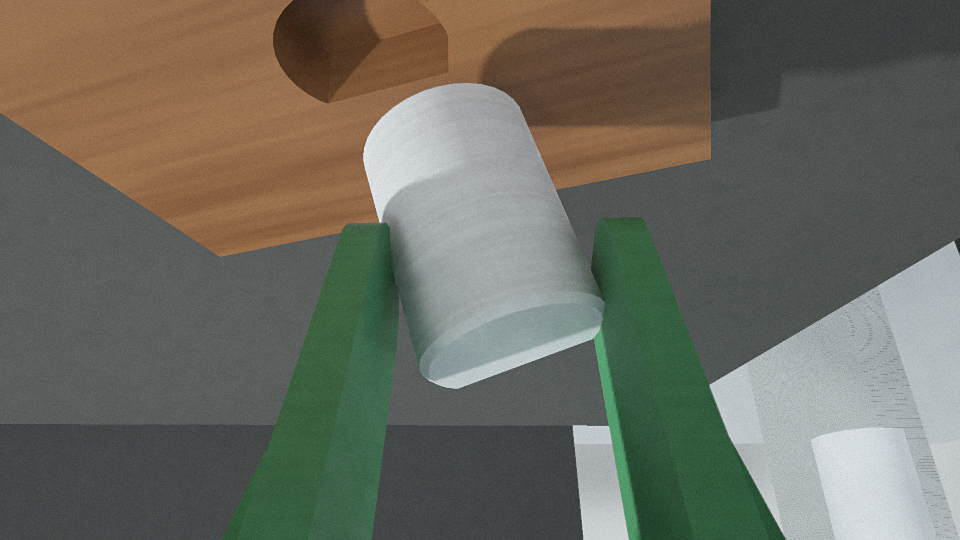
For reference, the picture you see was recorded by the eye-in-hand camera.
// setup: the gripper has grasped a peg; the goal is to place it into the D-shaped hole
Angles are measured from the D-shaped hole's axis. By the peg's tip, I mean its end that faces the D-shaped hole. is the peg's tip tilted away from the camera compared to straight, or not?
yes

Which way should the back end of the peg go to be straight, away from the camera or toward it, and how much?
Away from the camera, 5 degrees.

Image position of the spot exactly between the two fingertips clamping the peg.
[493, 252]

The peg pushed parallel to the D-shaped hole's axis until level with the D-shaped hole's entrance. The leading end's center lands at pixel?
[442, 85]

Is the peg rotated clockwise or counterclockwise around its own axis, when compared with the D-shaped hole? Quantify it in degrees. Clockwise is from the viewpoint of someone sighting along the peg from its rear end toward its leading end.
Clockwise, 5 degrees

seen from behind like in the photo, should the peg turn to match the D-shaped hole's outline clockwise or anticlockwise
anticlockwise

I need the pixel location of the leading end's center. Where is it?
[443, 141]

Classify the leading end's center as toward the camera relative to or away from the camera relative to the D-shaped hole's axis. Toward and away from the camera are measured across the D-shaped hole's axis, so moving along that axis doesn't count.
Away

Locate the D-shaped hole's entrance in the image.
[364, 55]

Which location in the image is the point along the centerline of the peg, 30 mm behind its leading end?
[498, 297]

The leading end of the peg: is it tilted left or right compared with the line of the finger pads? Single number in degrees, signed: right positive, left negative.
-16

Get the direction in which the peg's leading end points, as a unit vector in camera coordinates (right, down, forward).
[-0.28, -0.84, 0.47]
